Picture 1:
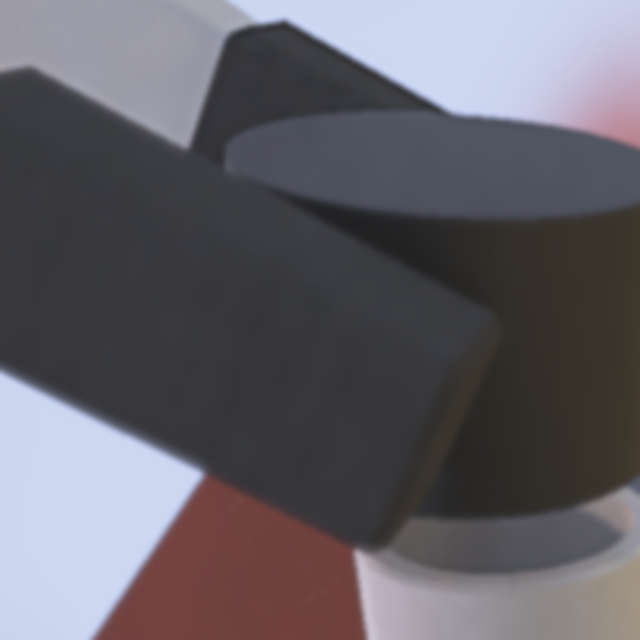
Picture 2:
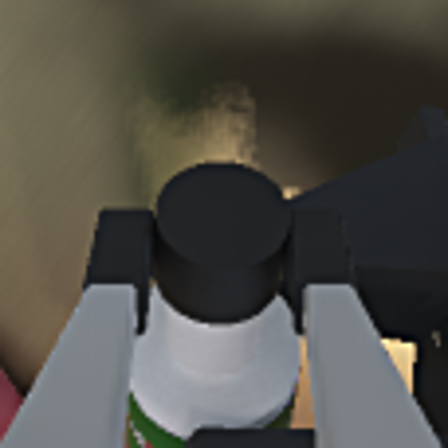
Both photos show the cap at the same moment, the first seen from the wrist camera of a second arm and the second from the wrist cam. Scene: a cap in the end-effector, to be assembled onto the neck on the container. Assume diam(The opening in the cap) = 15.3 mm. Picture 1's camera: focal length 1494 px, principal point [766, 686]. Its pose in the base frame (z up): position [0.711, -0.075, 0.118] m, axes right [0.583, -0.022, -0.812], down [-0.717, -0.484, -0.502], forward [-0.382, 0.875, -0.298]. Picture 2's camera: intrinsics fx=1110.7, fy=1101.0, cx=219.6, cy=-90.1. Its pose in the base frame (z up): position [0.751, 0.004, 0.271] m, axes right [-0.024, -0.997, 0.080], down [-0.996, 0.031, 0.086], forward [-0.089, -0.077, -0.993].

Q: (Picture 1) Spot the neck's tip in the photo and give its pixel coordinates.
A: [509, 523]

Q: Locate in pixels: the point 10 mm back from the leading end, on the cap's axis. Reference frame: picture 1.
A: [457, 225]

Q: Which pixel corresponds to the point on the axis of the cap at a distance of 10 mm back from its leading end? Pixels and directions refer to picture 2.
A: [221, 225]

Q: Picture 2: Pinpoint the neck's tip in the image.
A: [215, 274]

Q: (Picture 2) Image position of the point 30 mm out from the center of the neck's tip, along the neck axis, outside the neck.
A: [221, 151]

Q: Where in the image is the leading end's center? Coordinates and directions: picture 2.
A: [217, 269]

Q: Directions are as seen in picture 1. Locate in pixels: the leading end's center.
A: [460, 437]

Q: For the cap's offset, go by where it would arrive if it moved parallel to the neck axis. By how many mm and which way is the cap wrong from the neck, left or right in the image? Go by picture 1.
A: 1.9 mm left

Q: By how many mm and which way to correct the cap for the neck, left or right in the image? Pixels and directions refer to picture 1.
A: 1.9 mm right

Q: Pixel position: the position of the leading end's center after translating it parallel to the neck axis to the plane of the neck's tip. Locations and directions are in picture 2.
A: [216, 285]

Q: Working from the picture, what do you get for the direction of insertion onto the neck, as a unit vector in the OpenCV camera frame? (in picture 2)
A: [-0.03, 0.76, 0.65]

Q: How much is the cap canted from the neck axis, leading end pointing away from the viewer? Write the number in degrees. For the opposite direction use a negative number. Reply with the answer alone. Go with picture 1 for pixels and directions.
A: +3.5

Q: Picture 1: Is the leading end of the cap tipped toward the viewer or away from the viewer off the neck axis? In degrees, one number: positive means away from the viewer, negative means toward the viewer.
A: +3.5

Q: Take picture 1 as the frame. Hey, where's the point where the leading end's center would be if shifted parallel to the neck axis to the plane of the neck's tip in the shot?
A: [469, 523]

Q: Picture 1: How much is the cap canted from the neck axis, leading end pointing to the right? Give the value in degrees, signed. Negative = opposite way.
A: -4.8

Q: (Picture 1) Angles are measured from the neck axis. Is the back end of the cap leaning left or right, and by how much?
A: Right, 4.8°

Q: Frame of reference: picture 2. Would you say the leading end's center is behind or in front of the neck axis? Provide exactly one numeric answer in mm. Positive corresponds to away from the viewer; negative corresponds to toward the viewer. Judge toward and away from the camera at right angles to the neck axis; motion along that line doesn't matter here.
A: -2.0

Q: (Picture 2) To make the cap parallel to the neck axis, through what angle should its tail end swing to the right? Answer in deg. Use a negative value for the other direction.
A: -1.9

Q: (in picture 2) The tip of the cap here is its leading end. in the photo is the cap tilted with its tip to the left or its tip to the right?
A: left
